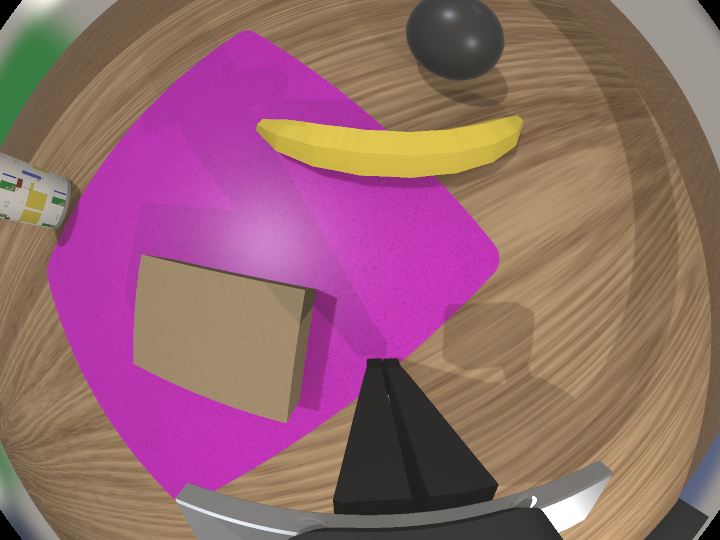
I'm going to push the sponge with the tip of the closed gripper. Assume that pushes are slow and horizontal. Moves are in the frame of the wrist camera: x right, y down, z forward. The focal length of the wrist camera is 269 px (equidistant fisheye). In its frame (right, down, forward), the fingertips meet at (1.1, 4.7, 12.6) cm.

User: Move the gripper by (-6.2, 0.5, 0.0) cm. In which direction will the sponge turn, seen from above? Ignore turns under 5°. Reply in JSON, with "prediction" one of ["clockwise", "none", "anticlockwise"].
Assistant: {"prediction": "clockwise"}
